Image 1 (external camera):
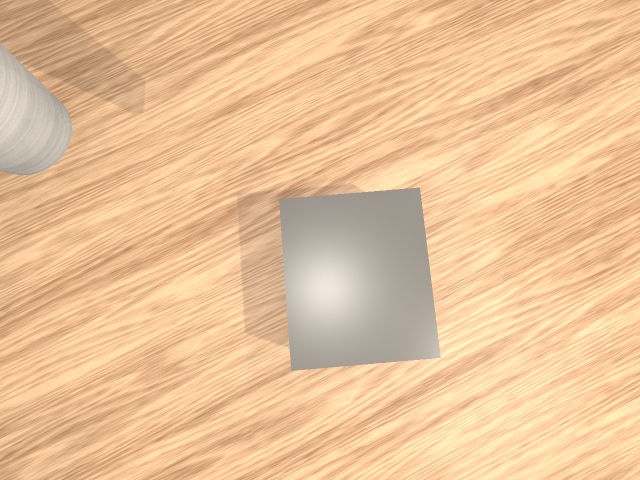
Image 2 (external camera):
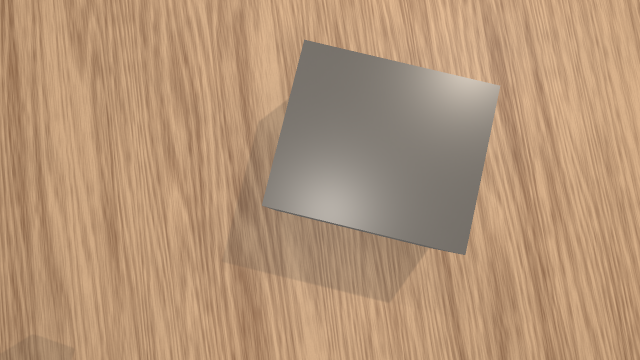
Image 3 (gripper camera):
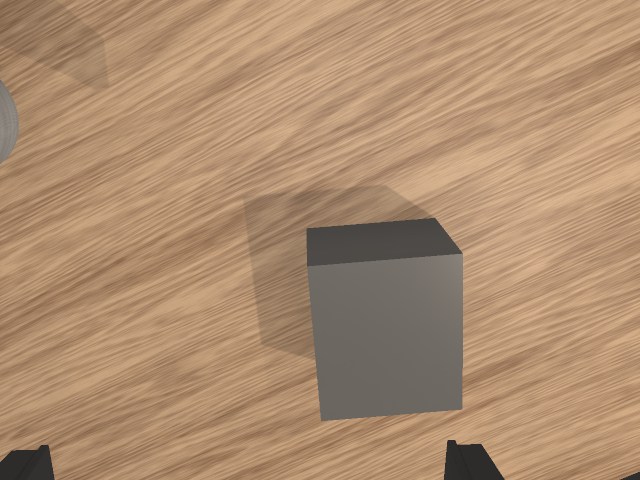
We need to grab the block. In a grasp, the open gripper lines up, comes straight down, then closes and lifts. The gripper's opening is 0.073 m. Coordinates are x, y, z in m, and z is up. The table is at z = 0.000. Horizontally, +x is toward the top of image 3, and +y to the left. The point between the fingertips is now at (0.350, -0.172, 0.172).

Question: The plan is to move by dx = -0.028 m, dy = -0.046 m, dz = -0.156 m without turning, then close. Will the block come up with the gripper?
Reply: Yes.
